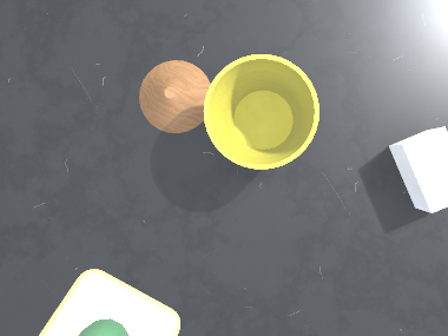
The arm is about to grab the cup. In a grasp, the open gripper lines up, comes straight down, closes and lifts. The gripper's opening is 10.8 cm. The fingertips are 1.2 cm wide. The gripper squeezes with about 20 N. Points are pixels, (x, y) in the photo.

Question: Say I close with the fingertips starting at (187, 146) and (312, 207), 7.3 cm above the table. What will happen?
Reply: A finger catches its edge, and pushes it aside.
